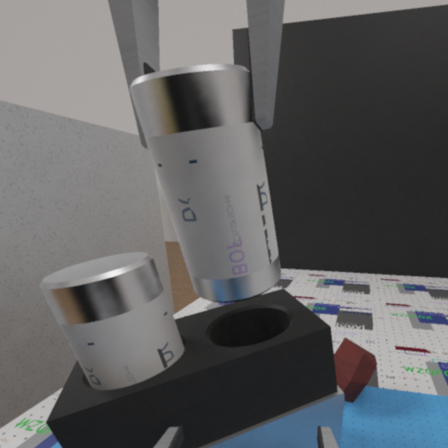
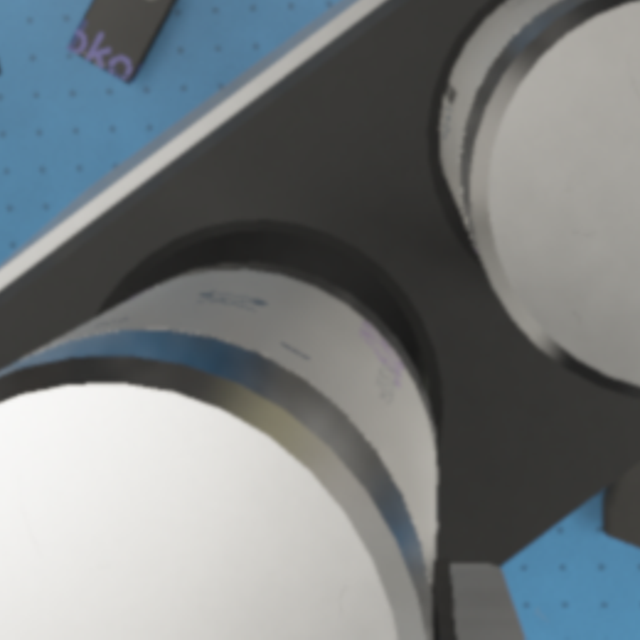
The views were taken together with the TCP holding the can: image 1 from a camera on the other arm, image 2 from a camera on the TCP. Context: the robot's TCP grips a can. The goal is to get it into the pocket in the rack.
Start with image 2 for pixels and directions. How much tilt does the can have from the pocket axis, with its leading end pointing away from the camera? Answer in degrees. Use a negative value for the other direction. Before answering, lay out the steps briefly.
If it were straight, the can would be seen about 17° from end-on
It's seen about 12° from end-on
Its rear end leans 17 - 12 = 5° closer to the camera, so its leading end points farther from the camera
Answer: 5
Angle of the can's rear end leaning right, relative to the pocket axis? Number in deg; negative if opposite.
-5
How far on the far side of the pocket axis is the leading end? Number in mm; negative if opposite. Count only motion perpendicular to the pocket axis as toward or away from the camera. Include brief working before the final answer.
Image 2: leading end at (247, 454), pocket at (257, 405)
Image 1: leading end at (238, 282), pocket at (249, 322)
Let g be the gap along the axis, d the offset away from image 2's camera, and s the offset to the right in image 2
s ≈ -0.1 mm
In image 2 it looks 6.4 mm out along the axis: 0.27 g + 0.96 d = 6.4
In image 1 it looks 24.7 mm out along the axis: 0.9 g + 0.34 d + 0.27 s = 24.7
Solving: g = 27.9 mm, d = -1.2 mm
Answer: -1.2
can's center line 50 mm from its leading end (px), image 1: (218, 193)
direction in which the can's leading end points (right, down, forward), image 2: [0.06, 0.13, 0.99]
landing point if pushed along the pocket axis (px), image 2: (258, 397)
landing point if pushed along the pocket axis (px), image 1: (248, 323)
